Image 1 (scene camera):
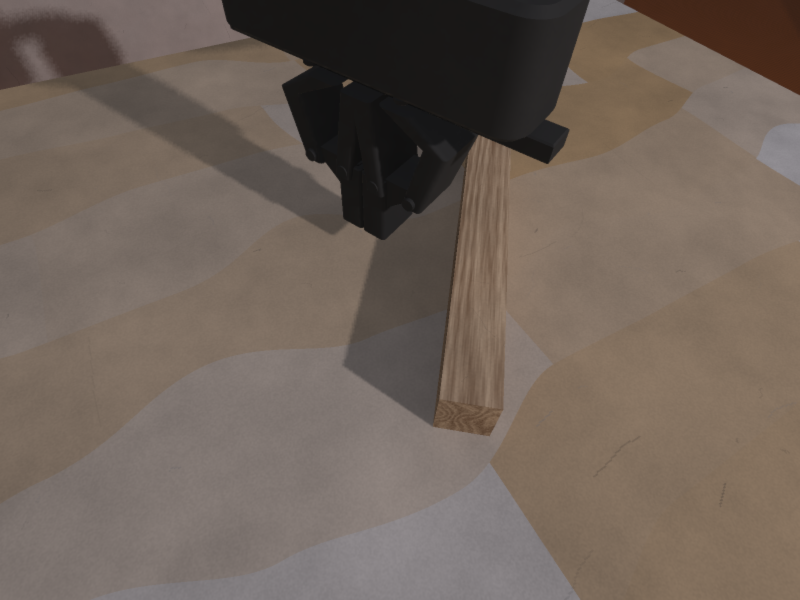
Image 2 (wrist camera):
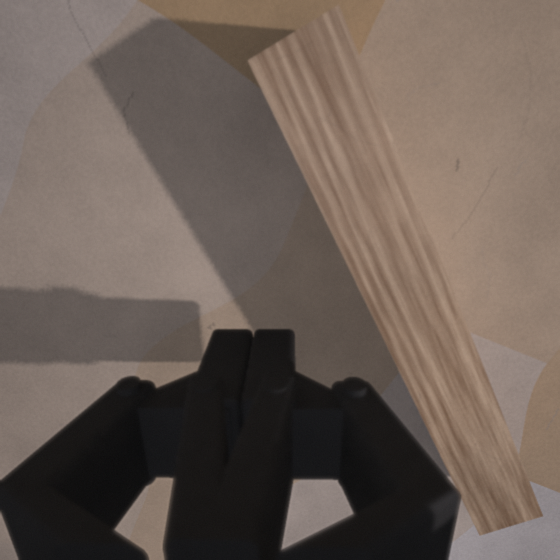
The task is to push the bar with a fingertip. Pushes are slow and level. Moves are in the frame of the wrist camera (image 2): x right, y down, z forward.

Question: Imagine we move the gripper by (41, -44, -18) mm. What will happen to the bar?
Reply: It slides, and turns clockwise by about 30° (seen from above).

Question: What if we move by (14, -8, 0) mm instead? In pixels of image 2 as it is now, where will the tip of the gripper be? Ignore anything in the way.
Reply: (307, 331)
